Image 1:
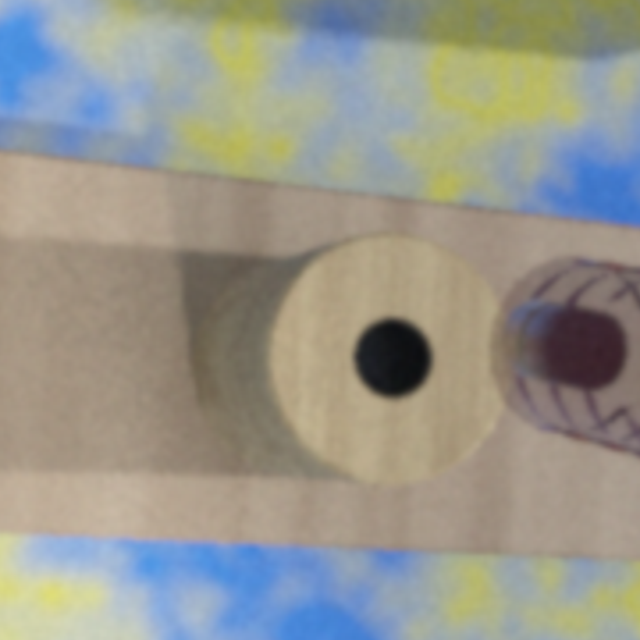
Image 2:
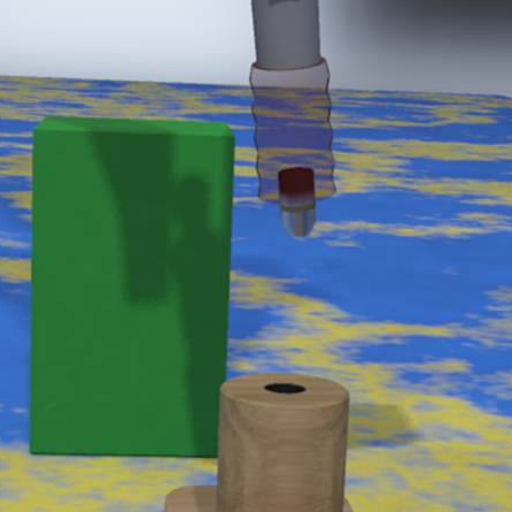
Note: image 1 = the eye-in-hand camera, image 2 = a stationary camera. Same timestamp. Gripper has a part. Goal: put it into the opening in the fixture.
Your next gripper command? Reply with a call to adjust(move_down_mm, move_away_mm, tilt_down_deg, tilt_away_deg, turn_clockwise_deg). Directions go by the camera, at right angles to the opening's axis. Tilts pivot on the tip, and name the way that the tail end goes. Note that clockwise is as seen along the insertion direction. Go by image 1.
adjust(0.5, -1.8, -9, -8, 0)
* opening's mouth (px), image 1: (393, 358)
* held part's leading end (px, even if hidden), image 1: (521, 335)
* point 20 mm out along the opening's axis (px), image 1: (480, 348)
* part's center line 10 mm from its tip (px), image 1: (600, 352)
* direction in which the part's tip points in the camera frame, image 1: [-0.57, -0.14, 0.81]
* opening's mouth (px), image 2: (285, 388)
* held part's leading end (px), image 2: (299, 233)
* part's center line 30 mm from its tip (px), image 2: (286, 23)
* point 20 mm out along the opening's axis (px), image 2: (291, 253)
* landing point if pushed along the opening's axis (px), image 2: (292, 391)
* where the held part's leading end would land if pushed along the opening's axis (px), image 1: (415, 348)
